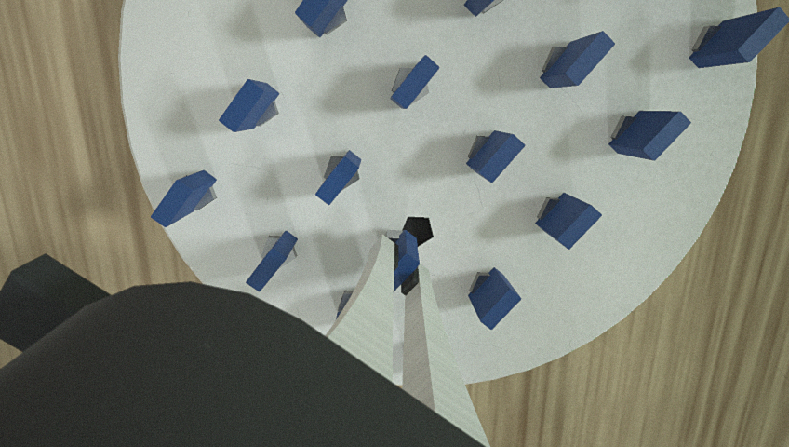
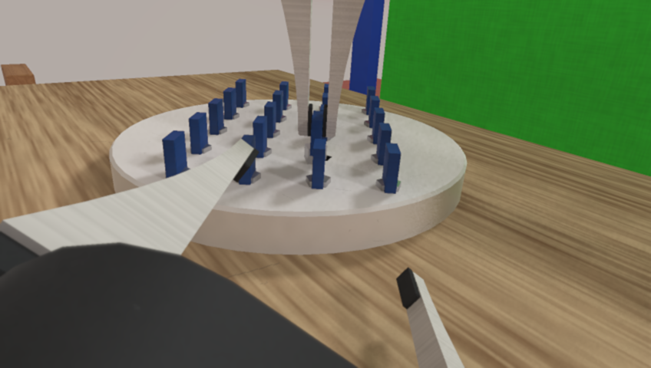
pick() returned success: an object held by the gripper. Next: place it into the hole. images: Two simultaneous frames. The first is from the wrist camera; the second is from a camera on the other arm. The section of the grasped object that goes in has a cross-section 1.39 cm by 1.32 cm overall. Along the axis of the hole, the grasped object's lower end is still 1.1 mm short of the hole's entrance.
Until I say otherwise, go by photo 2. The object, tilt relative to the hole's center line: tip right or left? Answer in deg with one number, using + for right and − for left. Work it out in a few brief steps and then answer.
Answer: Tip at (314, 160)
20 mm back along its center line: (316, 130)
If it were straight, that would be at (316, 129)
The difference has a component of 0.7 px right
At about 1.67 px/mm, that's 0.7 / 1.67 = 0.4 mm
Its tail end leans asin(0.4 / 20) = 1° that way, so its tip points left
So: -1
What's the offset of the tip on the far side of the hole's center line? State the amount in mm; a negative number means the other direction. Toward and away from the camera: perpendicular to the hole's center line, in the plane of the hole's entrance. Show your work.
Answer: Photo 2: tip at (314, 160), hole at (321, 157)
Photo 1: tip at (396, 243), hole at (417, 231)
Let g be the gap along the axis, d the offset away from photo 2's camera, and s the offset to the right in photo 2
s ≈ -3.7 mm
In photo 2 it looks -2.0 mm out along the axis: 0.94 g + 0.34 d = -2.0
In photo 1 it looks -9.5 mm across the axis (right is positive): 0.83 d + 0.56 s = -9.5
Solving: g = 1.1 mm, d = -8.9 mm
So: -8.9
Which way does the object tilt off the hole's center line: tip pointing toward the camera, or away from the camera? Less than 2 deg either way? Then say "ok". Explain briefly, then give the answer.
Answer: If it were straight, the object would be seen about 70° from end-on
It's seen about 65° from end-on
Its tail end leans 70 - 65 = 5° toward the camera, so its tip points away from the camera
So: away
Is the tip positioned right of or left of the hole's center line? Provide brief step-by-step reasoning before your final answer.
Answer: Tip at (314, 160), hole at (321, 157)
Gap along the axis ≈ 1.1 mm
Pushed straight in, it lands at (314, 161)
Its miss has a component of 5.9 px left
Scale that way ≈ 1.59 px/mm
Offset = 5.9 / 1.59 = 3.7 mm
So: left
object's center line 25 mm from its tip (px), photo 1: (397, 270)
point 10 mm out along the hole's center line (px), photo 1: (419, 238)
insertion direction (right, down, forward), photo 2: [-0.05, 0.92, 0.40]
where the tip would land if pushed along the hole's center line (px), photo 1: (396, 242)
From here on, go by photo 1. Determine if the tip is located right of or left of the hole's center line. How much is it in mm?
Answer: left, 9.3 mm
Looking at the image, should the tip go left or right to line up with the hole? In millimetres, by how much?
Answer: right, 9.3 mm
